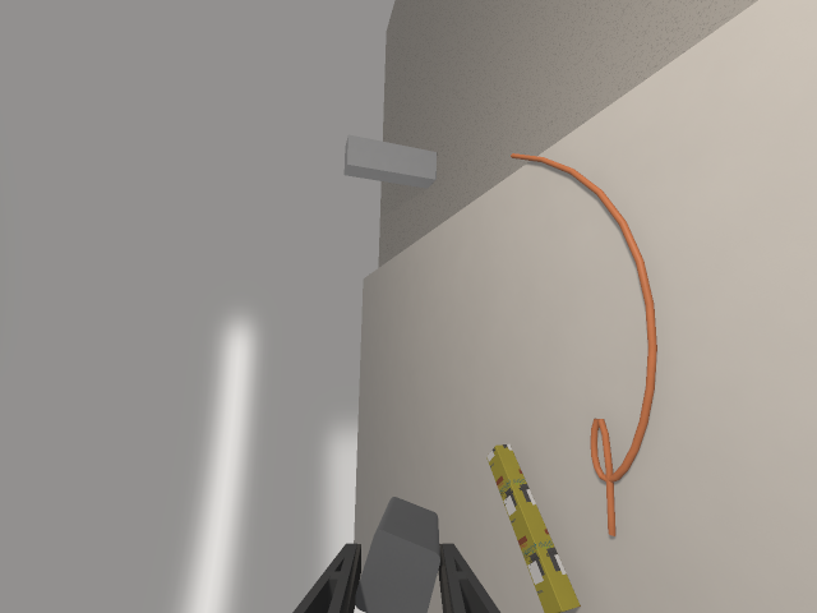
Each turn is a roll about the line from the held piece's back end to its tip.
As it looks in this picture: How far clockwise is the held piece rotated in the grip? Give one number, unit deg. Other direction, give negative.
+18.3
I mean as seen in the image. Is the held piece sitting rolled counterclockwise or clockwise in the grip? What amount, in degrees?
Clockwise, 18.3 deg
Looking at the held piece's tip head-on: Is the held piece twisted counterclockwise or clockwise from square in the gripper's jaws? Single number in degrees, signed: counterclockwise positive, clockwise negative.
+18.3
